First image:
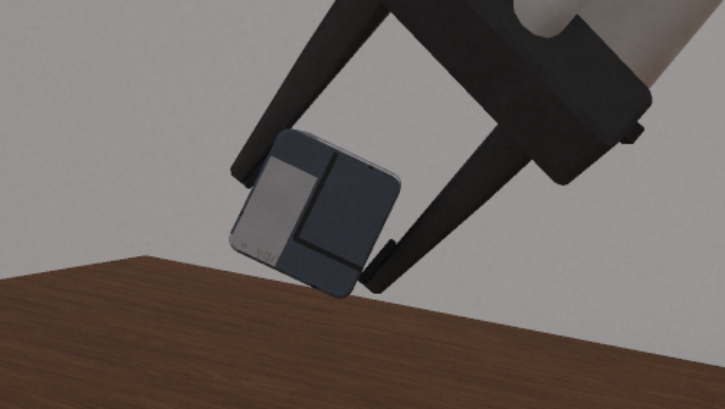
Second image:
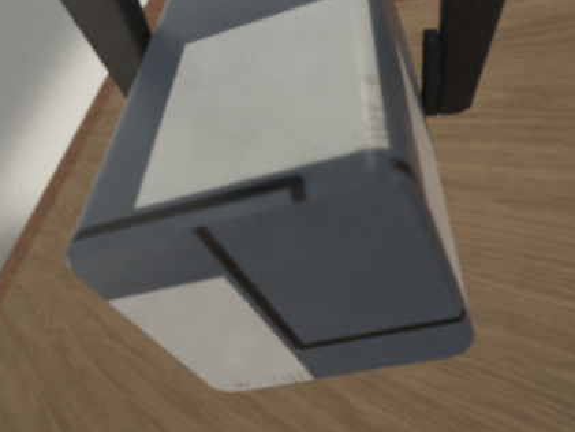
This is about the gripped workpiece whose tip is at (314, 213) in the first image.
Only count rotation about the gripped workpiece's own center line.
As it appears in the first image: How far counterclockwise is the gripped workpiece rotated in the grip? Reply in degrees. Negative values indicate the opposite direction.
15
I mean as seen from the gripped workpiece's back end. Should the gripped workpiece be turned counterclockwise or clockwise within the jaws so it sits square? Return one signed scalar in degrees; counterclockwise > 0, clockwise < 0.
15
